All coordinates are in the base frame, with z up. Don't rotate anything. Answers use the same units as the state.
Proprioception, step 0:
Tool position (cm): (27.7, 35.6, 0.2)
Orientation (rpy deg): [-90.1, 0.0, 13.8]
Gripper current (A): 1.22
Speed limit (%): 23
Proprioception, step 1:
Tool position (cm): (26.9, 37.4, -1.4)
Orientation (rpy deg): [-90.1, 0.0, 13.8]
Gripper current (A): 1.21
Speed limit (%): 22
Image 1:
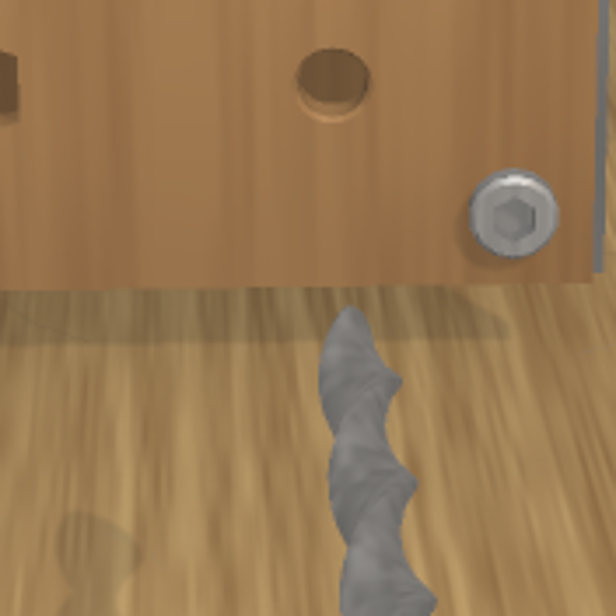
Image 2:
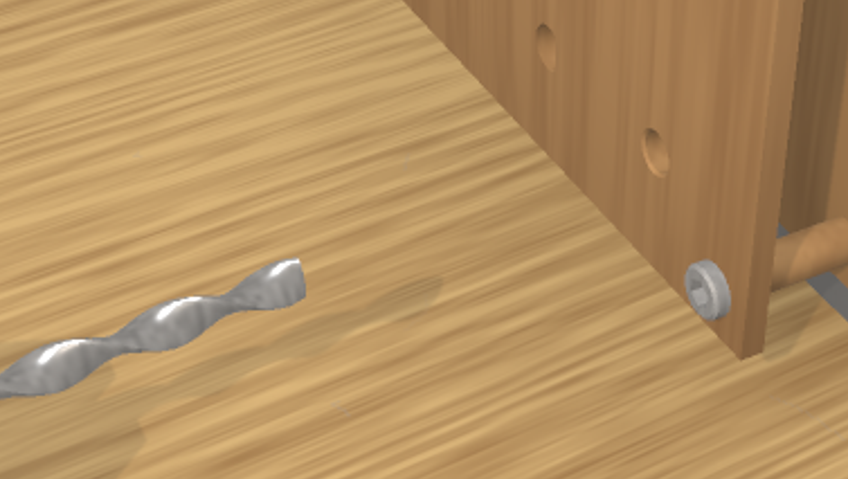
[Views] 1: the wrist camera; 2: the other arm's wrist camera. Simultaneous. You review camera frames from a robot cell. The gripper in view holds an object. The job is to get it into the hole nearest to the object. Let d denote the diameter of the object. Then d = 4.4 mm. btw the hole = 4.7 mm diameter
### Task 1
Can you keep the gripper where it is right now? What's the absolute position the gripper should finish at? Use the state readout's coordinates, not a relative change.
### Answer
(26.9, 37.4, -1.4)

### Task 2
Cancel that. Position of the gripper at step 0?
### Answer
(27.7, 35.6, 0.2)

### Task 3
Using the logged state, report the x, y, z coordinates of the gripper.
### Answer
(26.9, 37.4, -1.4)
